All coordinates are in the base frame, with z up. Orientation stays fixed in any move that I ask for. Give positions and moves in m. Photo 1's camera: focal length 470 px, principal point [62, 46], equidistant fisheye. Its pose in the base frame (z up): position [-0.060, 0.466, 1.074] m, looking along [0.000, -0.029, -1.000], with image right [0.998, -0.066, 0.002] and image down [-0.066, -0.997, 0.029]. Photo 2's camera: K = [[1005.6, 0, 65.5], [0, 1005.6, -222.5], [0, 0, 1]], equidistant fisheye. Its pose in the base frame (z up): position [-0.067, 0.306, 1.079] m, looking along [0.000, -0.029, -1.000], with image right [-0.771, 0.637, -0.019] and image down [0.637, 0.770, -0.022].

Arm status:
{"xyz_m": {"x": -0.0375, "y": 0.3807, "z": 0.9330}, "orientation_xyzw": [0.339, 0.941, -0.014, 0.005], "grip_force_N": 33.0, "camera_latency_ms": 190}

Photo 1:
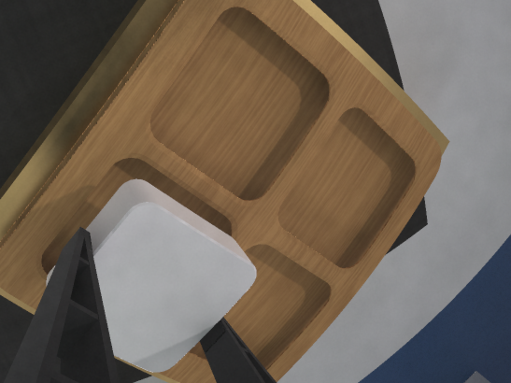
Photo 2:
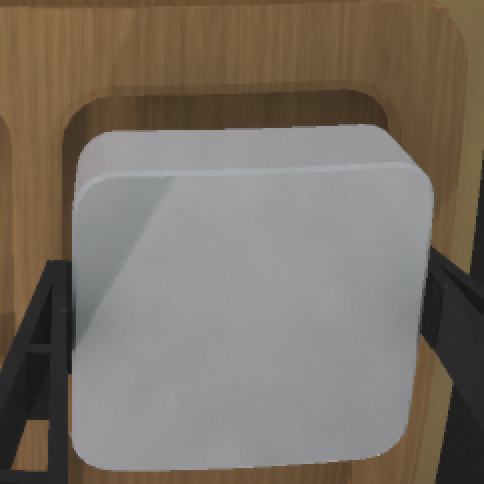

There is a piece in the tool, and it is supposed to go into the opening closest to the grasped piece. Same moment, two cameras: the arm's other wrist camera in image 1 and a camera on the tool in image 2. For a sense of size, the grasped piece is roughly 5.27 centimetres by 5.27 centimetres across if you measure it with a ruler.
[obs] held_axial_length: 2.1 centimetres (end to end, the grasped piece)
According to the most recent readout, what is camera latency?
190 ms
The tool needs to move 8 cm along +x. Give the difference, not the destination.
{"x": 0.0800, "y": 0.0000, "z": 0.0000}
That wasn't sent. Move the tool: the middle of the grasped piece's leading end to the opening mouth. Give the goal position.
{"x": -0.0371, "y": 0.3811, "z": 0.9207}
